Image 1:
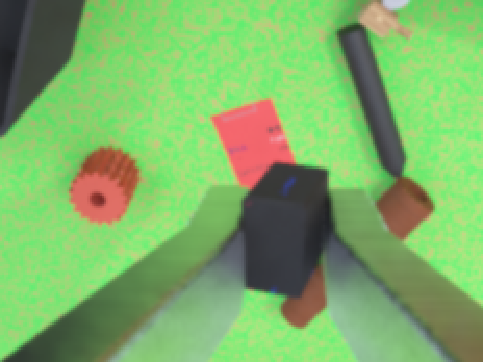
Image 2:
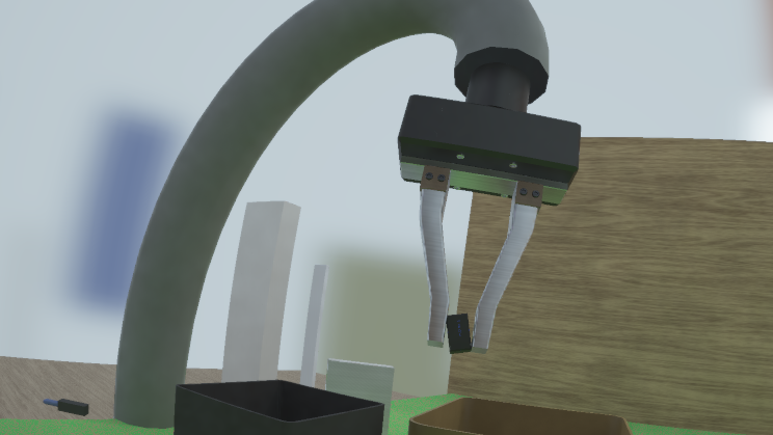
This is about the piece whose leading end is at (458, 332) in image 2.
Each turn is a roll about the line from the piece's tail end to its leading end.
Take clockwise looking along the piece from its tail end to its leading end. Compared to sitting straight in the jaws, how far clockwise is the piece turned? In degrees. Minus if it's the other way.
15
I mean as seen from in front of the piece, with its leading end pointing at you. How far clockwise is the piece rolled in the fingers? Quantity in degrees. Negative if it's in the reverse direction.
-15
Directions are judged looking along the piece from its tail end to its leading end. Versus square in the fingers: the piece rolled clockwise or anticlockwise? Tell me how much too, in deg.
15 degrees clockwise
